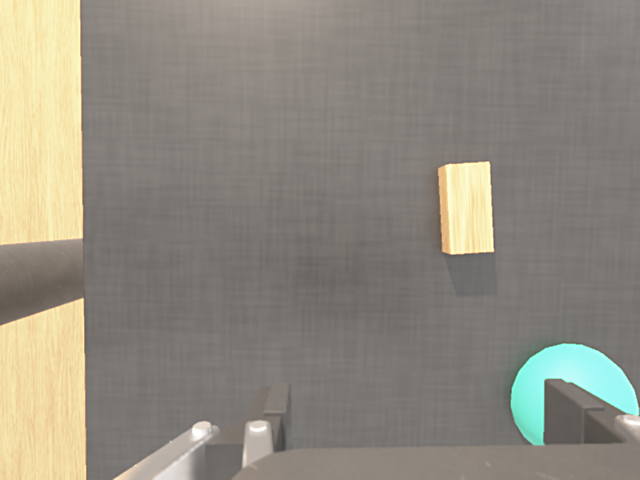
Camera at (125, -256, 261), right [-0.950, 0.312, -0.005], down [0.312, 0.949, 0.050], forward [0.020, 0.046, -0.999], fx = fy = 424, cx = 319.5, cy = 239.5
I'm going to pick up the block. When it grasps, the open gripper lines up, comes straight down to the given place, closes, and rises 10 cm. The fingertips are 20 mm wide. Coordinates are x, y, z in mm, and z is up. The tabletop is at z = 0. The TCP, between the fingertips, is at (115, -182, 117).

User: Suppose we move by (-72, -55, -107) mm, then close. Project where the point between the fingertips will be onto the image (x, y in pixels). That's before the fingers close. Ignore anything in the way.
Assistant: (465, 207)

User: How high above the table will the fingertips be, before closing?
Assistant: 10 mm

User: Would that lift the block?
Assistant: Yes.

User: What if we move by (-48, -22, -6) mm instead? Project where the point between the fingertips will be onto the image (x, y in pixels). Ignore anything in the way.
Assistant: (522, 306)

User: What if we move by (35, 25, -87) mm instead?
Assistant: (335, 402)

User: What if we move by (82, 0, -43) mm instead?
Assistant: (222, 425)
